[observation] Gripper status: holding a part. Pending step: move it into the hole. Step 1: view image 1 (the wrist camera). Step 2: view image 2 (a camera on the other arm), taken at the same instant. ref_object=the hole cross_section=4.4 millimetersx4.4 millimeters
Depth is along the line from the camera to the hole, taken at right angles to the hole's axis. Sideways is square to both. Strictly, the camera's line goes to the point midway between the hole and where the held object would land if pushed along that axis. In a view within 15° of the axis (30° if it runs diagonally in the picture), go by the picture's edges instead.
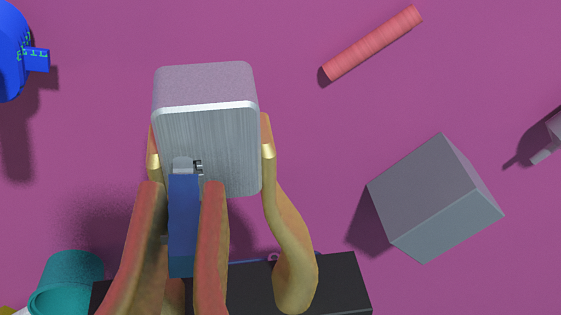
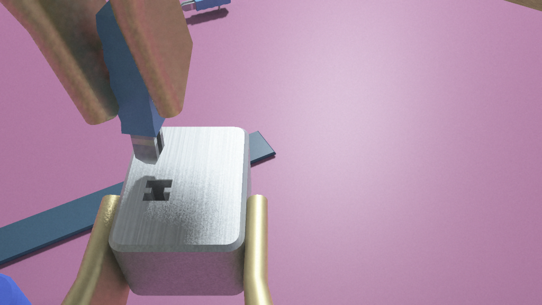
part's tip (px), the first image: (182, 159)
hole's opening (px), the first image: (191, 168)
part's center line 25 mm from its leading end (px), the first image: (185, 249)
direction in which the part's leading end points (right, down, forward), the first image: [-0.17, -0.61, 0.77]
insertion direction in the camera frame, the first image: [-0.14, -0.68, 0.72]
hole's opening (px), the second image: (157, 189)
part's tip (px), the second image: (152, 160)
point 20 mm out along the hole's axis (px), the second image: (132, 103)
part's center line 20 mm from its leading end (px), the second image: (133, 63)
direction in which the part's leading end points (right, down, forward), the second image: [-0.03, 0.74, 0.67]
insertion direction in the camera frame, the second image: [0.00, 0.68, 0.73]
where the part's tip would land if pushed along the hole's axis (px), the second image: (154, 168)
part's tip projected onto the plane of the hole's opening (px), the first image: (182, 152)

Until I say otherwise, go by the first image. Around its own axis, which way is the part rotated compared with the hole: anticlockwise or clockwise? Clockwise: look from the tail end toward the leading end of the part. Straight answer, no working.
clockwise

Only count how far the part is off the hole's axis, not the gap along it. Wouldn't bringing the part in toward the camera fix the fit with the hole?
No

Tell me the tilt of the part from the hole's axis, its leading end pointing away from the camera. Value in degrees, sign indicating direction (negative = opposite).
+5

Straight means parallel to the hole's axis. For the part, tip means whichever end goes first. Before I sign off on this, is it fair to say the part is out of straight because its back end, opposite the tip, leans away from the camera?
No

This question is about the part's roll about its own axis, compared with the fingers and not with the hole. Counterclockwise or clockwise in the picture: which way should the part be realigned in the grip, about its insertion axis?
counterclockwise

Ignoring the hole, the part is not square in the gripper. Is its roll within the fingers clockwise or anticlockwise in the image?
Clockwise

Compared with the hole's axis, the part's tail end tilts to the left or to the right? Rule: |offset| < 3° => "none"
none

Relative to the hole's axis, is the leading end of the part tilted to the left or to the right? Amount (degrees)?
left, 1°
